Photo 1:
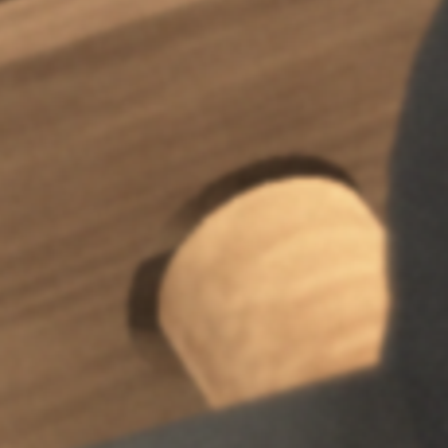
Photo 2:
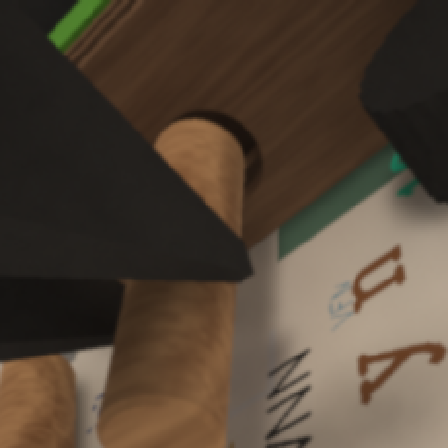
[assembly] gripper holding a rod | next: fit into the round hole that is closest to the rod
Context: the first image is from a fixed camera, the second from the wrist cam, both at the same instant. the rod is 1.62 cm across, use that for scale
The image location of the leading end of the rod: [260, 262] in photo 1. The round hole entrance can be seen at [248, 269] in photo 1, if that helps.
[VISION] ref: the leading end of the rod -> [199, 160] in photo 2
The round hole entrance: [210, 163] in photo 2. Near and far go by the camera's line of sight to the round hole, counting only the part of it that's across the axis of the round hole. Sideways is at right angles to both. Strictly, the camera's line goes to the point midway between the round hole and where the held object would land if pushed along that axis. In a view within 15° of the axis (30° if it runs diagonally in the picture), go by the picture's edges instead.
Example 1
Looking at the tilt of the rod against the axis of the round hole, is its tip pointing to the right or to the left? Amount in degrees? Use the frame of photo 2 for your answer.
0 deg
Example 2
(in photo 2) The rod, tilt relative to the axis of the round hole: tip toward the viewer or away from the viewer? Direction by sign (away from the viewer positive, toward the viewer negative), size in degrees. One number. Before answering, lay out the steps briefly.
Tip at [199, 160]
50 mm back along its center line: [172, 358]
If it were straight, that would be at [177, 334]
The difference has a component of 25.2 px away from the viewer
At about 5.64 px/mm, that's 25.2 / 5.64 = 4.5 mm
Its back end leans asin(4.5 / 50) = 5° that way, so its tip points toward the viewer
So: -5
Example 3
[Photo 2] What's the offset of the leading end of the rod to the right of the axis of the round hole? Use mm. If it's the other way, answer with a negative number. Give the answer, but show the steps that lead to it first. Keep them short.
Tip at [199, 160], round hole at [210, 163]
Gap along the axis ≈ 1.9 mm
Pushed straight in, it lands at [200, 155]
Its miss has a component of 10.4 px to the left
Scale that way ≈ 5.63 px/mm
Offset = 10.4 / 5.63 = 1.8 mm
So: -1.8
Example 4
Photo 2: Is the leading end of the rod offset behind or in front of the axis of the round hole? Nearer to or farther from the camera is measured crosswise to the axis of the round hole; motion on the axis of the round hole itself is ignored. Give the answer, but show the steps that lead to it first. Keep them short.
Photo 2: tip at [199, 160], round hole at [210, 163]
Photo 1: tip at [260, 262], round hole at [248, 269]
Let g be the gap along the axis, d the offset away from photo 2's camera, and s the offset to the right in photo 2
s ≈ -1.8 mm
In photo 2 it looks -0.2 mm out along the axis: 0.45 g + 0.89 d + 0.01 s = -0.2
In photo 1 it looks 0.2 mm out along the axis: 0.77 g + 0.09 d + 0.63 s = 0.2
Solving: g = 1.9 mm, d = -1.1 mm
So: In front
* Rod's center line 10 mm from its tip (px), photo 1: [325, 359]
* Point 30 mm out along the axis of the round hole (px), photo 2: [200, 254]
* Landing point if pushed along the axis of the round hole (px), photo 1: [246, 246]
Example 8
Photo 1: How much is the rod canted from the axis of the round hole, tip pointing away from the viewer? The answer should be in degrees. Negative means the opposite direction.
0
